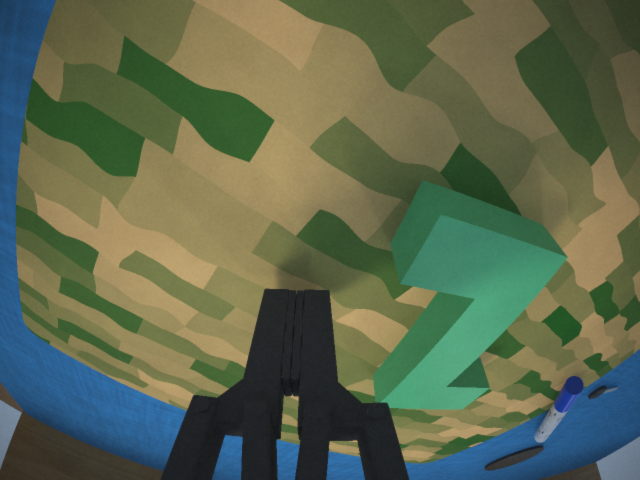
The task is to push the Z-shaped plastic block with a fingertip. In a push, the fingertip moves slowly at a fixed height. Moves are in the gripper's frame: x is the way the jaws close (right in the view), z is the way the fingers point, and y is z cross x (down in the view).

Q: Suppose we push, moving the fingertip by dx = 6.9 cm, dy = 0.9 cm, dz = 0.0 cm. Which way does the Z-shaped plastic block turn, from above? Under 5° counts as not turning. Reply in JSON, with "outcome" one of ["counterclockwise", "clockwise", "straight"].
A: {"outcome": "clockwise"}

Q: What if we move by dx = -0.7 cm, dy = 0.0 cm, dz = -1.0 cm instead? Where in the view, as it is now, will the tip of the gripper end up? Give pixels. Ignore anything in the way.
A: [275, 321]
